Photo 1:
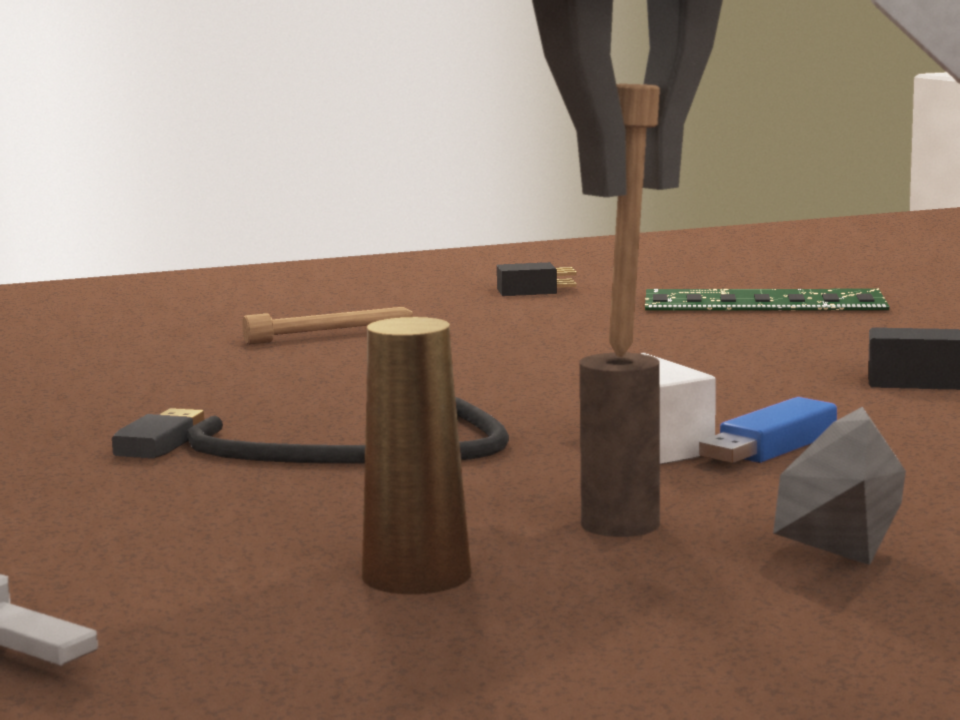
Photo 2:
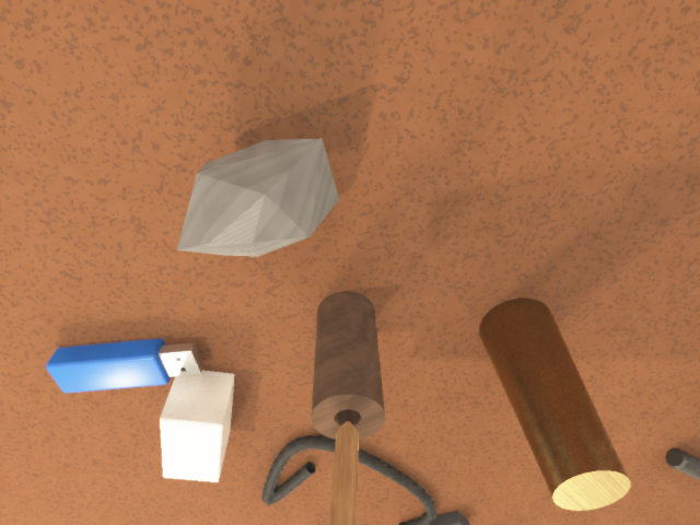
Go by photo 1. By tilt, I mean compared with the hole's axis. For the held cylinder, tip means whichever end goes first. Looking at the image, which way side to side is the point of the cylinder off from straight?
Left
